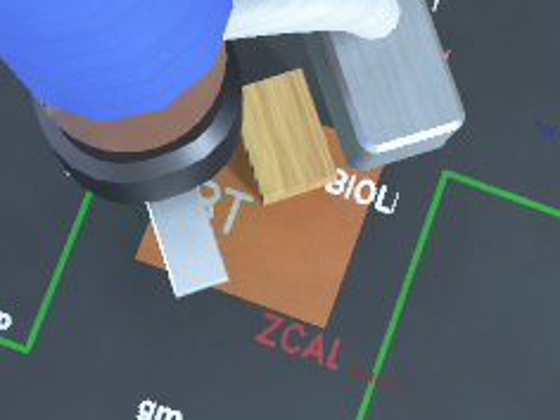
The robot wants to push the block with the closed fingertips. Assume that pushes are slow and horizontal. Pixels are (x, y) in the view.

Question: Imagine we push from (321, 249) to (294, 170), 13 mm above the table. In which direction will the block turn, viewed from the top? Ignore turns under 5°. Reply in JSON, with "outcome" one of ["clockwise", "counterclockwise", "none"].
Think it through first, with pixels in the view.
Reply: In the view, it goes mostly up.
The center of mass is at (282, 137).
The push's line passes through the center of mass.
Pushing up, through the center of mass, slides it with almost no turn.
Answer: {"outcome": "none"}
